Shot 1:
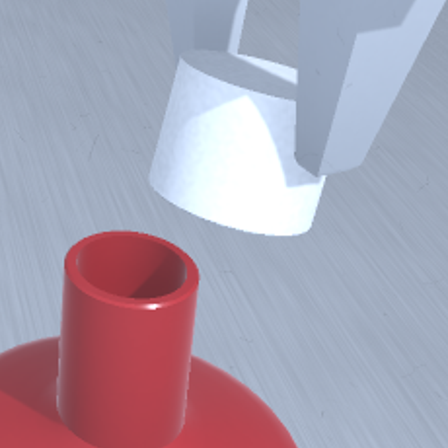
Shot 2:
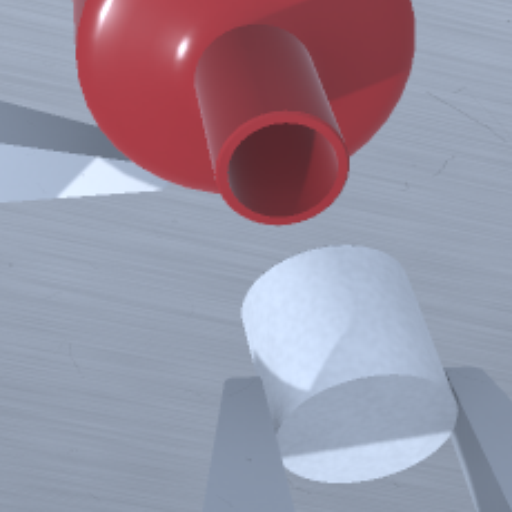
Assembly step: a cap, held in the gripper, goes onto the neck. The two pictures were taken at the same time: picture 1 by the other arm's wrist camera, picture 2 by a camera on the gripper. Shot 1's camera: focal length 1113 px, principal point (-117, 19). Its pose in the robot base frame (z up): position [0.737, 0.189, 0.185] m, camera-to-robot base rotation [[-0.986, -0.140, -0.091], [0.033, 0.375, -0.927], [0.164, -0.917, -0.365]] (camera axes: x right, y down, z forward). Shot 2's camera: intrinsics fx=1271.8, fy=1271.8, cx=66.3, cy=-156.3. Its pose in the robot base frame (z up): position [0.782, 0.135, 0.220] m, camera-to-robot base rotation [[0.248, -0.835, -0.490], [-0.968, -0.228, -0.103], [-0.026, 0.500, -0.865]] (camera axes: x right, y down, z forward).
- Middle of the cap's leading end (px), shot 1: (227, 201)
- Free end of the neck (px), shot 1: (131, 265)
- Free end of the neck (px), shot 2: (282, 170)
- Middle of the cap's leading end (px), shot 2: (324, 298)
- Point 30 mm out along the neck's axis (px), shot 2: (351, 394)
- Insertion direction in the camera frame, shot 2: [-0.02, -0.34, 0.94]
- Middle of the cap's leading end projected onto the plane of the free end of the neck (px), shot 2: (319, 284)
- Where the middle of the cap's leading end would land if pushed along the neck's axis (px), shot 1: (225, 219)

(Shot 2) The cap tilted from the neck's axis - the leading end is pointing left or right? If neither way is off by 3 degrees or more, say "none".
none

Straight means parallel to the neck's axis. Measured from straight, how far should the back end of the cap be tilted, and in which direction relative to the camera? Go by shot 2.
14.6°, toward the camera

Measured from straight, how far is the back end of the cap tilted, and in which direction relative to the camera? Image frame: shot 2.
14.6°, away from the camera

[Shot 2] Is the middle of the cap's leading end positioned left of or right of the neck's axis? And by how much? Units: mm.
0.2 mm right

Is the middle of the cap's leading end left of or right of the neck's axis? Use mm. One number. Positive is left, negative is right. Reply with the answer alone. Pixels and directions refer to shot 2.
-0.2

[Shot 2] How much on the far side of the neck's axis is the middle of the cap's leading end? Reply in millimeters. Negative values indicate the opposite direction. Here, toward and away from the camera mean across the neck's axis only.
14.7

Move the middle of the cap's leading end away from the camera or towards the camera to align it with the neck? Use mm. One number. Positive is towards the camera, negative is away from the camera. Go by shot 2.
14.7
